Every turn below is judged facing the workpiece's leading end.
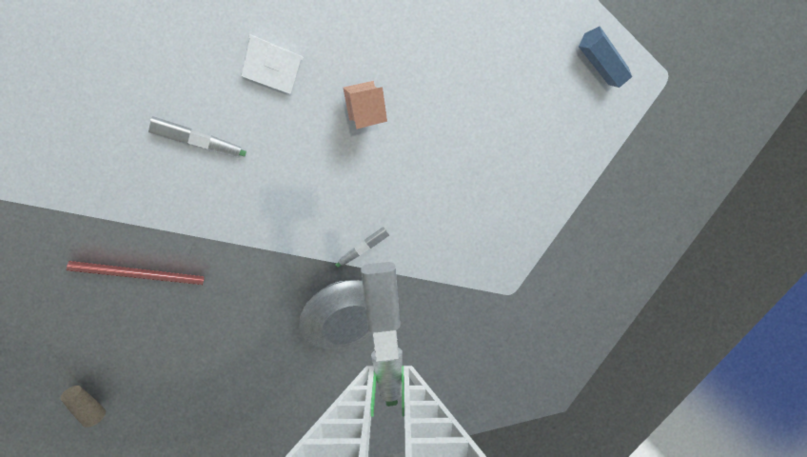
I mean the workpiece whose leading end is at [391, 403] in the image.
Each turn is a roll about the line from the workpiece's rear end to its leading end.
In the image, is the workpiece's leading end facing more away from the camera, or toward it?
away
